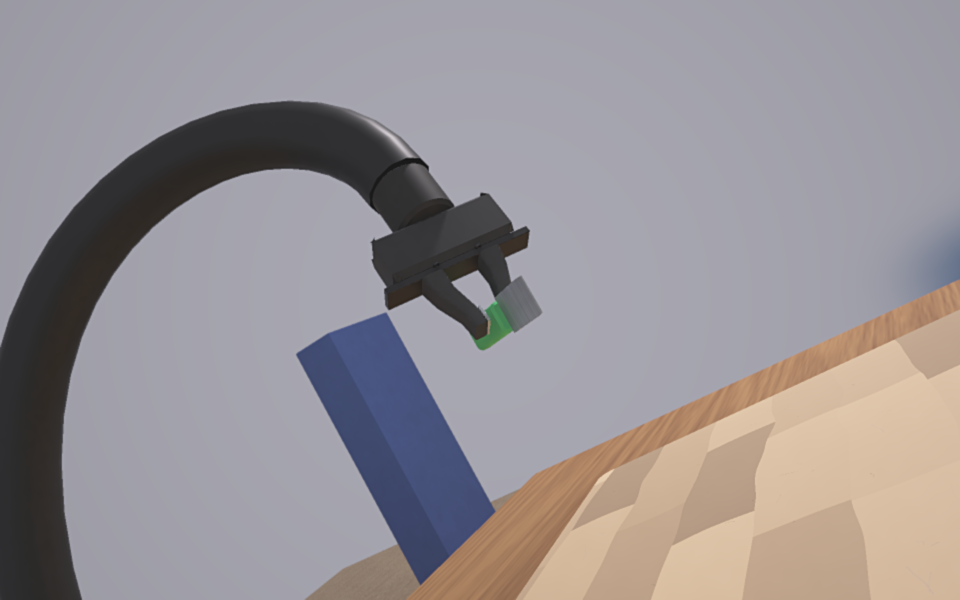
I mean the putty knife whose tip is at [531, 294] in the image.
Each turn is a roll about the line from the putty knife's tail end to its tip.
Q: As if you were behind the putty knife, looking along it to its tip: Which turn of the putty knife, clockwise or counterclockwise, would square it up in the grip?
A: Counterclockwise
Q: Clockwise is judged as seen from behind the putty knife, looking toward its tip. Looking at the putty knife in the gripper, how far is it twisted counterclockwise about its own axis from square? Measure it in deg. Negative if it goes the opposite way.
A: -3
